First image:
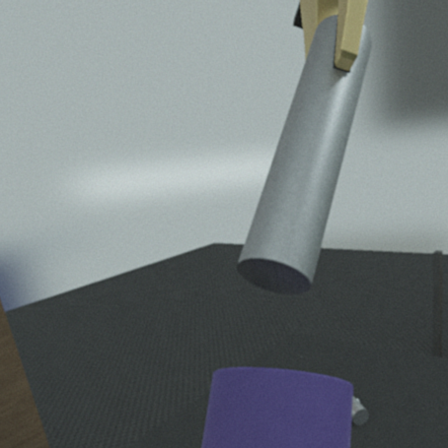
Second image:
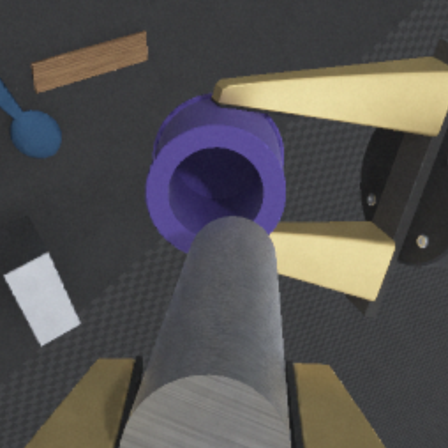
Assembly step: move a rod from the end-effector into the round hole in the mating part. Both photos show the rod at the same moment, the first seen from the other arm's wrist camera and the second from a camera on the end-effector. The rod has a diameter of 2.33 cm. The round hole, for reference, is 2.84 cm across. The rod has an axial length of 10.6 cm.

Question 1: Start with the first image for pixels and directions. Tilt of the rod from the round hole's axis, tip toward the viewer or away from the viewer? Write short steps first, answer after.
Tip at (273, 277)
50 mm back along its center line: (310, 151)
If it were straight, that would be at (290, 140)
The difference has a component of 6.4 px away from the viewer
At about 1.81 px/mm, that's 6.4 / 1.81 = 3.5 mm
Its rear end leans asin(3.5 / 50) = 4° that way, so its tip points toward the viewer
Final answer: toward

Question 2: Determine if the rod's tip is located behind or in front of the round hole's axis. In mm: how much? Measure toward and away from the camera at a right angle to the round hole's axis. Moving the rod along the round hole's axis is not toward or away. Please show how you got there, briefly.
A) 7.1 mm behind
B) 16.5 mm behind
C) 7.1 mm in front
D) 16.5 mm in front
The first image: tip at (273, 277), round hole at (283, 380)
The second image: tip at (232, 260), round hole at (216, 193)
Let g be the gap along the axis, d the offset away from the first image's camera, and s the offset to the right in the first image
s ≈ -6.5 mm
In the first image it looks 30.6 mm out along the axis: 0.99 g - 0.14 d = 30.6
In the second image it looks 5.7 mm across the axis (right is positive): -0.98 d + 0.2 s = 5.7
Solving: g = 29.9 mm, d = -7.1 mm
Final answer: C

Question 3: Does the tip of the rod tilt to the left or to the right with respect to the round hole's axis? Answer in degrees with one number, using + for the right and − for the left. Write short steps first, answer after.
Tip at (273, 277)
50 mm back along its center line: (310, 151)
If it were straight, that would be at (290, 140)
The difference has a component of 21.4 px to the right
At about 2.91 px/mm, that's 21.4 / 2.91 = 7.4 mm
Its rear end leans asin(7.4 / 50) = 9° that way, so its tip points to the left
Final answer: -9

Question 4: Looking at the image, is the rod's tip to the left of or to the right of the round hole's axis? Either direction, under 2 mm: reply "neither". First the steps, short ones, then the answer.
Tip at (273, 277), round hole at (283, 380)
Gap along the axis ≈ 29.9 mm
Pushed straight in, it lands at (262, 374)
Its miss has a component of 22.1 px to the left
Scale that way ≈ 3.42 px/mm
Offset = 22.1 / 3.42 = 6.5 mm
Final answer: left
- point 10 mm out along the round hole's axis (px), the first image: (287, 347)
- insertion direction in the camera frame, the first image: [-0.09, 0.94, -0.32]
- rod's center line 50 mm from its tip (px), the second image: (223, 322)
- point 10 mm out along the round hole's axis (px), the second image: (215, 205)
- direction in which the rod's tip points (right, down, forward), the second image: [-0.03, -0.04, 1.00]
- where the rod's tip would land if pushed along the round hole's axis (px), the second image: (233, 219)
